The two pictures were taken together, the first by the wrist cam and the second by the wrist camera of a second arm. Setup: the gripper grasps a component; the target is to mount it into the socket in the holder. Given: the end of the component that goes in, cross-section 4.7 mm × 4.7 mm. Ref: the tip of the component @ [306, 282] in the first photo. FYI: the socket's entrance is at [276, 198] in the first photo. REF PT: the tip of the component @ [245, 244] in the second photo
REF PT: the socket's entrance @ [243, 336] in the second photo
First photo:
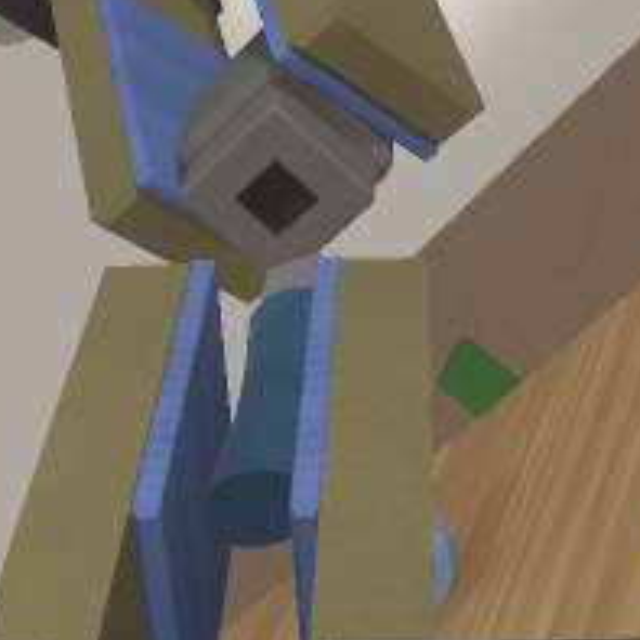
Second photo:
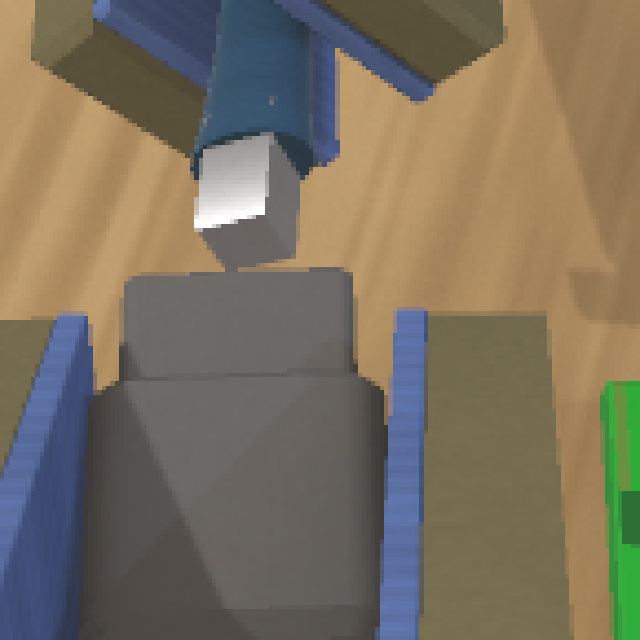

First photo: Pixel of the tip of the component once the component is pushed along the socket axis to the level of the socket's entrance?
[312, 227]

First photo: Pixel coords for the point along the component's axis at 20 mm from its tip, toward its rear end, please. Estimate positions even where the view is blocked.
[276, 416]

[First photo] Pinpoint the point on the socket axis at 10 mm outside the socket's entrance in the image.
[268, 248]

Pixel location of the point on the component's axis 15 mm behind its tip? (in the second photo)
[261, 69]

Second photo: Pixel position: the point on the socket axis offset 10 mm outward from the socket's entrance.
[244, 205]

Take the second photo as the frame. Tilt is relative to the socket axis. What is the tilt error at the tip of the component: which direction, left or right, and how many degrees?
Left, 3.6°

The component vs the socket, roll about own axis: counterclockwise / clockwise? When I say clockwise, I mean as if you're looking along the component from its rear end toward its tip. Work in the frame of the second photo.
clockwise

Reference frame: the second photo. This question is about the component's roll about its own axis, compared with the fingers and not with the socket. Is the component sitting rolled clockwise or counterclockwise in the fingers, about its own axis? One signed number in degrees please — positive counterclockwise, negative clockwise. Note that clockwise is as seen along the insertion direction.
21.7

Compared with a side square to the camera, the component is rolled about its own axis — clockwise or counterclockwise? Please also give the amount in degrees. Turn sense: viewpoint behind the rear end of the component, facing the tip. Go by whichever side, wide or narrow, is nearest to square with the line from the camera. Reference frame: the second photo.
27.7 degrees clockwise

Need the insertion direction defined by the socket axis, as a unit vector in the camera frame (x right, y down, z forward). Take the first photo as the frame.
[0.01, -0.54, 0.84]

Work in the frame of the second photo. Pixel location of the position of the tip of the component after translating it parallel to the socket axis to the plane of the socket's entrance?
[244, 380]

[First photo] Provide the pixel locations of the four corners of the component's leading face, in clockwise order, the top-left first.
[268, 268], [320, 249], [343, 296], [292, 314]

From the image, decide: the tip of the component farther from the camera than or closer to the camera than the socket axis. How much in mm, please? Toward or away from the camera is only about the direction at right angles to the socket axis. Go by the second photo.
4.2 mm farther

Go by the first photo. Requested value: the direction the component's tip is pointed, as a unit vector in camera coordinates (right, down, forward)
[0.06, -0.57, 0.82]

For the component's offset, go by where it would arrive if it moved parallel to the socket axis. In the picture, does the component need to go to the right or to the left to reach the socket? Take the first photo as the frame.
It needs to go to the left.

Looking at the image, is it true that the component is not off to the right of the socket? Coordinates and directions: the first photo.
No

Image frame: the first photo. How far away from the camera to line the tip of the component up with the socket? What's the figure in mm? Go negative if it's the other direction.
-2.3

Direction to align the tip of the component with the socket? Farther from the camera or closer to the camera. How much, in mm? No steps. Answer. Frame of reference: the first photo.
2.3 mm closer

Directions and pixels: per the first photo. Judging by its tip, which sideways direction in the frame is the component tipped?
Right
